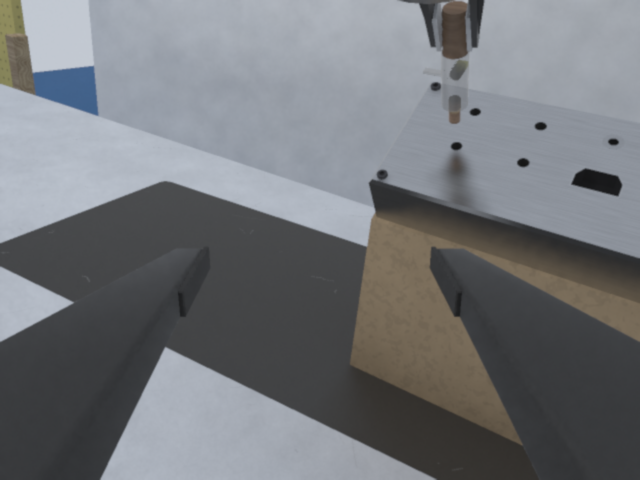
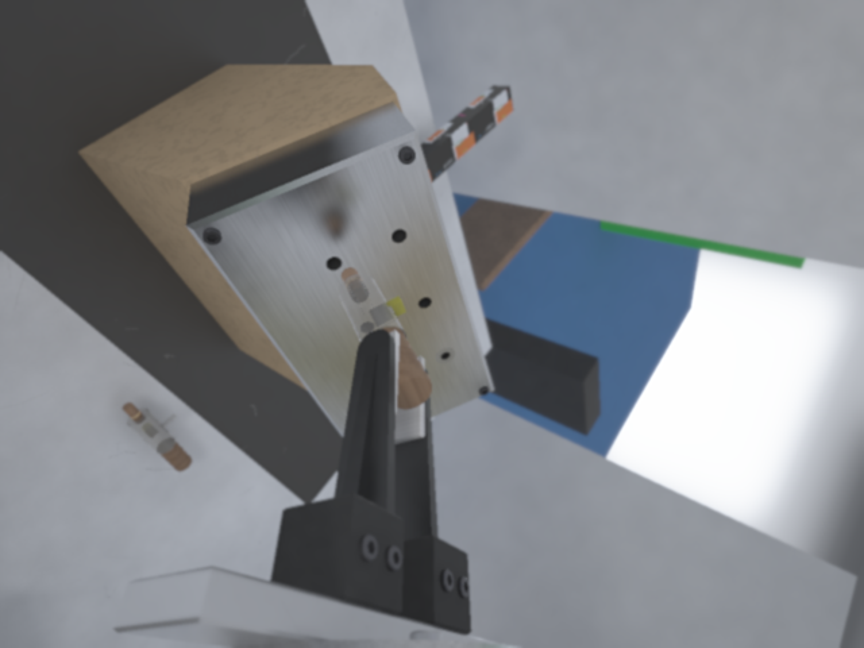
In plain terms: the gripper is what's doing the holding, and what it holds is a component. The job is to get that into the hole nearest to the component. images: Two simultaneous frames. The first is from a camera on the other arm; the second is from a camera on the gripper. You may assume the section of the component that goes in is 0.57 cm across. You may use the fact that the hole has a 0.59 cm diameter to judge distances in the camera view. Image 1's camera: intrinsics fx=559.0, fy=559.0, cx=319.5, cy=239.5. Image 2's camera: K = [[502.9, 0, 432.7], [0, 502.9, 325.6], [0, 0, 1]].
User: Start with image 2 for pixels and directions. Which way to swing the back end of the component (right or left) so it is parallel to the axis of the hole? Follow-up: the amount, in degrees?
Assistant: Left, 6°
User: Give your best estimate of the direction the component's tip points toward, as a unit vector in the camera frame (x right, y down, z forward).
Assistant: [-0.39, -0.58, 0.72]
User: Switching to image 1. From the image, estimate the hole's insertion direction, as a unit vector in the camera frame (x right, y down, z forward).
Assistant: [0.22, 0.55, 0.81]
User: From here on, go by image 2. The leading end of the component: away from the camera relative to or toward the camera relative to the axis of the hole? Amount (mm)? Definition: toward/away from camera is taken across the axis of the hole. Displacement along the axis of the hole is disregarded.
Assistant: Toward, 3.0 mm
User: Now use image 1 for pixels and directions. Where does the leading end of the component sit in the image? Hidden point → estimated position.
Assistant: (454, 120)
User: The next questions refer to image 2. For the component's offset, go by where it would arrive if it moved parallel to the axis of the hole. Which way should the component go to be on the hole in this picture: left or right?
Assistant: left
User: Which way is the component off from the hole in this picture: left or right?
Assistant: right
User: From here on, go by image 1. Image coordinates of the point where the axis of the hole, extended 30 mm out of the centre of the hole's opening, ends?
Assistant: (455, 102)
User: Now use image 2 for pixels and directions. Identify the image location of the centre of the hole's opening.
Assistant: (334, 263)
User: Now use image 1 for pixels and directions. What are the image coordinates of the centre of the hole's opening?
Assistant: (456, 146)
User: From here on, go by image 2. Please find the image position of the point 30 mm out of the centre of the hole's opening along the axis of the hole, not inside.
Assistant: (349, 314)
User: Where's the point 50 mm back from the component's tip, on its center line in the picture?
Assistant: (399, 369)
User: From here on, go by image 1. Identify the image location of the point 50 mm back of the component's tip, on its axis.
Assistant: (455, 28)
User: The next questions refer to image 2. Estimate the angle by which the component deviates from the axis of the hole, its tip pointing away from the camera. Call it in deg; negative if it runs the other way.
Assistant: 1
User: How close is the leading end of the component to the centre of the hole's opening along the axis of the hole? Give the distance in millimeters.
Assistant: 13.3 mm
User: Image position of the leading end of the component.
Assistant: (349, 274)
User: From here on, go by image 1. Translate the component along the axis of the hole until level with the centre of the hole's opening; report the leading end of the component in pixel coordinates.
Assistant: (455, 139)
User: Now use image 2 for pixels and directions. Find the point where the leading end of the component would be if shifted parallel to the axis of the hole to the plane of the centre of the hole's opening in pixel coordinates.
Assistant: (342, 253)
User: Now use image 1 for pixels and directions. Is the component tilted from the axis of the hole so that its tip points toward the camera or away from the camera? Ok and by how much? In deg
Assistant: Toward, 6°
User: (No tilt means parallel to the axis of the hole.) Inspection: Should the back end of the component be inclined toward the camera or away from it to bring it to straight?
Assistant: The back end should be inclined 6° toward the camera.
